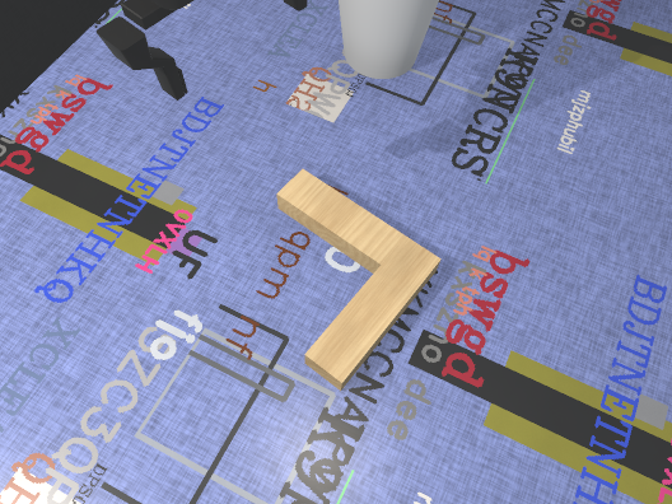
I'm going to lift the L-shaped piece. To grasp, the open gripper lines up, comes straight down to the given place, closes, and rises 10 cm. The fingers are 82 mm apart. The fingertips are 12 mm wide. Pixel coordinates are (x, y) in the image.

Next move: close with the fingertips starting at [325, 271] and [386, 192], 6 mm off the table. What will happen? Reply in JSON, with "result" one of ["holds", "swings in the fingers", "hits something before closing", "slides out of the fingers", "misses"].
{"result": "holds"}
